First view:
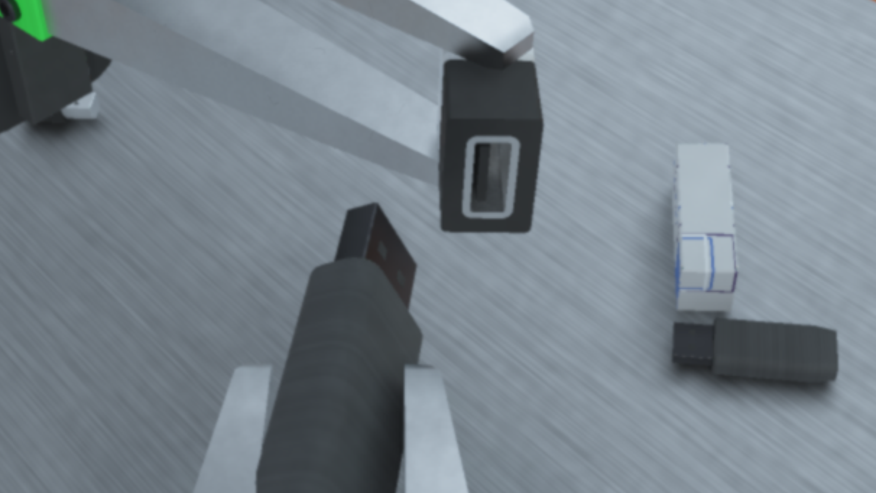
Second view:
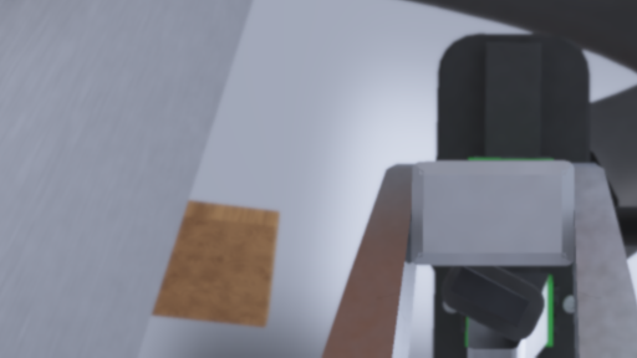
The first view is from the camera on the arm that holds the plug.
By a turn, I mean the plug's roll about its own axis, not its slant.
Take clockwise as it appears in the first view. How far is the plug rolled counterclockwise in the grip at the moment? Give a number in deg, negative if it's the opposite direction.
27

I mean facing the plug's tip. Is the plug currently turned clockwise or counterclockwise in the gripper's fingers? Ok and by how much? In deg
clockwise, 27°
